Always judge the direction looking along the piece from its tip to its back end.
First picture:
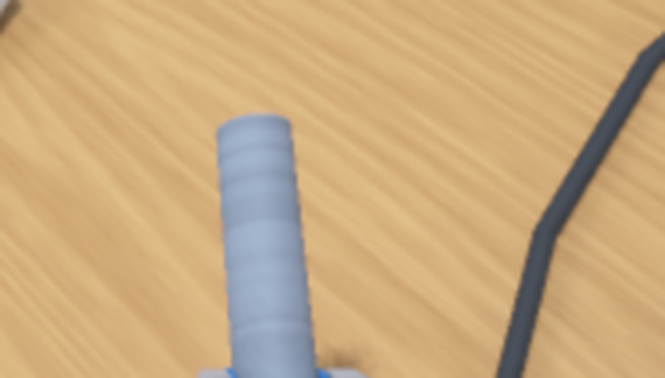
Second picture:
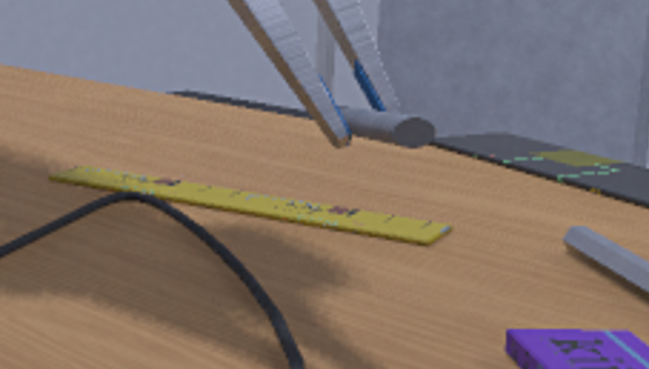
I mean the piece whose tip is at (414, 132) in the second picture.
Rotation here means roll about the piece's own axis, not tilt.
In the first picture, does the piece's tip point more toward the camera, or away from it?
Away
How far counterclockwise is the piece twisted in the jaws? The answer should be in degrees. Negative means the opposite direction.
-17
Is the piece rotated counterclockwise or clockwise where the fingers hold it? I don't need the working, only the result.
Clockwise
